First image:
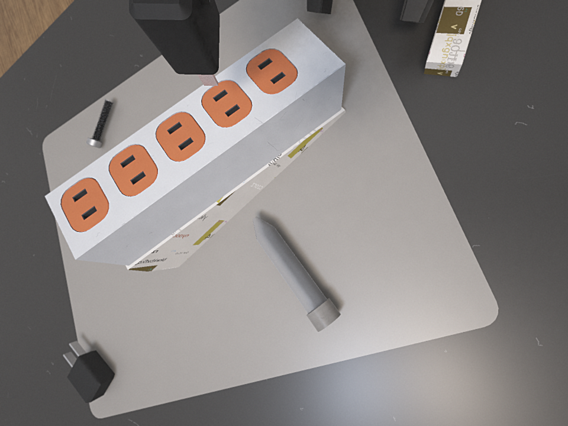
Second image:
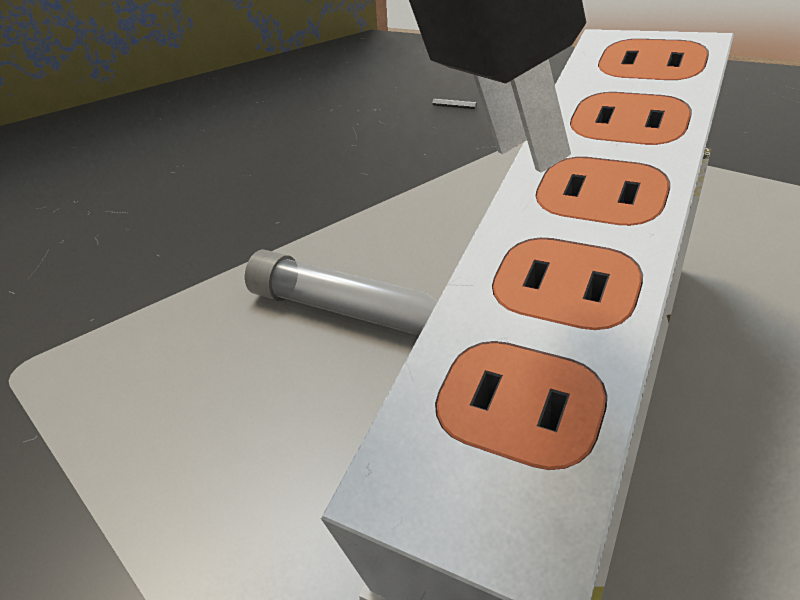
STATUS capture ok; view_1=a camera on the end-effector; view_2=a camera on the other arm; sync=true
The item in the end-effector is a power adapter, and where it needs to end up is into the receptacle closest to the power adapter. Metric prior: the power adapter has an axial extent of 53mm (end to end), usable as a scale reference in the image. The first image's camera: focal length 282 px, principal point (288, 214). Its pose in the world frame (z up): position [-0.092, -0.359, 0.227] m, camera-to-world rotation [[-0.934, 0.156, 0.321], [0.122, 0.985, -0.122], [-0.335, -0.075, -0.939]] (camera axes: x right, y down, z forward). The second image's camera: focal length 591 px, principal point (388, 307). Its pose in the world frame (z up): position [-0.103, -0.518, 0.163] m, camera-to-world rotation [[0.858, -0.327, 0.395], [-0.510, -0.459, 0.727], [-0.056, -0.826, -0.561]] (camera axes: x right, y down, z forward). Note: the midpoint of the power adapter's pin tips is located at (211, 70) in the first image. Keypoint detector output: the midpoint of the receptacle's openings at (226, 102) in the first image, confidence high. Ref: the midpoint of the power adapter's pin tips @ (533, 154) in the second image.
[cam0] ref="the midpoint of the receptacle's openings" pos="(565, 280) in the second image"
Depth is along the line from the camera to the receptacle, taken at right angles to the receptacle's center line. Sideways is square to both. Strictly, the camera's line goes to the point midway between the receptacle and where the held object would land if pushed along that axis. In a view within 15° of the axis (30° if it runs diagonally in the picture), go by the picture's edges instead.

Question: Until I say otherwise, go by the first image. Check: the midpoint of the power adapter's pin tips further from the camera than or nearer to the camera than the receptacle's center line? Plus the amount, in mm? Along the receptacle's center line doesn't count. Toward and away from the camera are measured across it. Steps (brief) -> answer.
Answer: The first image: leading end at (211, 70), receptacle at (226, 102)
The second image: leading end at (533, 154), receptacle at (565, 280)
Let g be the gap along the axis, d the offset away from the first image's camera, and s the offset to the right in the first image
s ≈ 1.0 mm
In the first image it looks 14.5 mm out along the axis: 0.65 g + 0.76 d = 14.5
In the second image it looks 22.3 mm out along the axis: 0.69 g - 0.28 d - 0.67 s = 22.3
Solving: g = 30.5 mm, d = -7.0 mm
So: 7.0 mm nearer
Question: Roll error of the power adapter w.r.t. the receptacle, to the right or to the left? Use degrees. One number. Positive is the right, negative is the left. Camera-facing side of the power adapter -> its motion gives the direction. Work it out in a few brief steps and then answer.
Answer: Across its leading end, its midline runs from (204, 70) to (218, 70)
Matched to the receptacle, that would run from (206, 74) to (217, 66)
So it's rolled about 38° to the left
So: -38
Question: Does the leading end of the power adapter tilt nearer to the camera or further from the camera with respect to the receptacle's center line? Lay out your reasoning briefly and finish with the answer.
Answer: Leading end at (211, 70)
30 mm back along its center line: (187, 24)
If it were straight, that would be at (178, 6)
The difference has a component of 17.5 px nearer to the camera
At about 2.16 px/mm, that's 17.5 / 2.16 = 8.1 mm
Its rear end leans asin(8.1 / 30) = 16° that way, so its leading end points further from the camera
So: further
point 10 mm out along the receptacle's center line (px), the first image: (220, 90)
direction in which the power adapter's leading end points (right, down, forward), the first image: [0.00, 0.01, 1.00]
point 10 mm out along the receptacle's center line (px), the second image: (567, 245)
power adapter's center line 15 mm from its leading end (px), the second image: (510, 75)
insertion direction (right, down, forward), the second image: [0.18, 0.65, 0.74]
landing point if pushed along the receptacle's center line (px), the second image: (533, 273)
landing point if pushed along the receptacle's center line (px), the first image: (232, 111)
